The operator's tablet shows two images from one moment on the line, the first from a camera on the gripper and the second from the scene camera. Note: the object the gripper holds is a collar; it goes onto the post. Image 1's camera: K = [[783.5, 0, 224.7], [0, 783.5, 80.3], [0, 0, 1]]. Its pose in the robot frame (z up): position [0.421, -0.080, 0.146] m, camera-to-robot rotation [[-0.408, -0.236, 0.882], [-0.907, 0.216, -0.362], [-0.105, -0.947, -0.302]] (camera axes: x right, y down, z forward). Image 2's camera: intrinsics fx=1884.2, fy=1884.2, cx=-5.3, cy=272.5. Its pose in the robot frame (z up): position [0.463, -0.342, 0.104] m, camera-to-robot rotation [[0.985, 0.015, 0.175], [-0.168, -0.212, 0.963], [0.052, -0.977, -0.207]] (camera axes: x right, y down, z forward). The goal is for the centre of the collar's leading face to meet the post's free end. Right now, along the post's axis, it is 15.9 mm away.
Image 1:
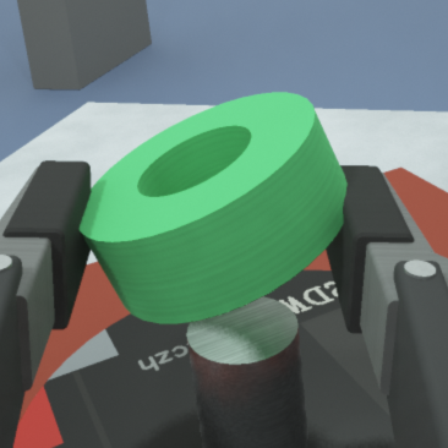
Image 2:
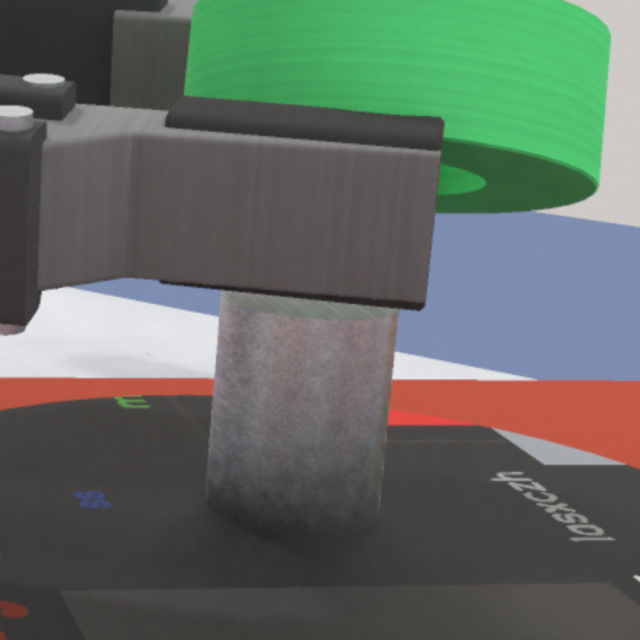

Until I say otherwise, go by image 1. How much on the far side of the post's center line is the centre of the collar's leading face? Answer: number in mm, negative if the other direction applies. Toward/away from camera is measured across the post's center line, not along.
7.3
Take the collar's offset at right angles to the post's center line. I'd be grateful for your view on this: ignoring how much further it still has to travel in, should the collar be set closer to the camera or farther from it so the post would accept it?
closer
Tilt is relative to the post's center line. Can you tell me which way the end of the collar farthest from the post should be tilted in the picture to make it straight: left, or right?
Right
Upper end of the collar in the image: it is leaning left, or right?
left
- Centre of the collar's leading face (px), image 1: (233, 235)
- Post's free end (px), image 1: (242, 327)
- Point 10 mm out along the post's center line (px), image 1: (236, 282)
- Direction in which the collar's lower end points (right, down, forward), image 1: [0.42, 0.86, 0.29]
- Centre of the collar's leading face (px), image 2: (382, 176)
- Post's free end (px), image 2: (309, 299)
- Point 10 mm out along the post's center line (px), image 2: (316, 218)
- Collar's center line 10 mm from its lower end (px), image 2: (390, 94)
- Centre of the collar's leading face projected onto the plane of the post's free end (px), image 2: (370, 305)
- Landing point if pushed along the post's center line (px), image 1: (241, 305)
